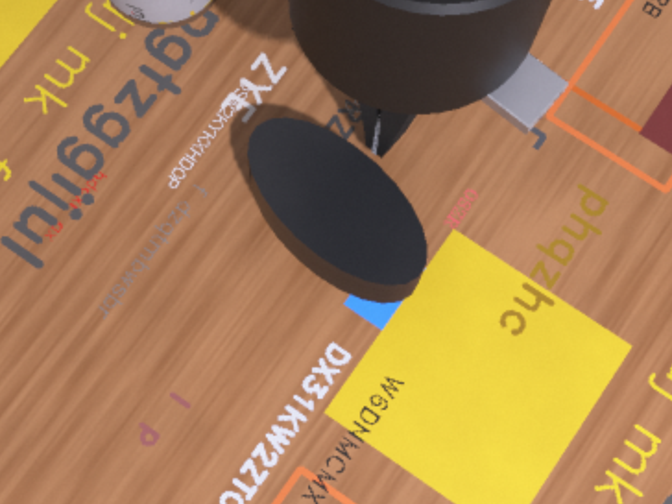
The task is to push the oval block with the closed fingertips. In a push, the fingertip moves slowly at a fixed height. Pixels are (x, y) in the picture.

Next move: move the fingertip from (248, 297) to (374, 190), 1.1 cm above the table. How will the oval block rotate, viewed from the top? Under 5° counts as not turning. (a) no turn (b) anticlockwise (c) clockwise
b
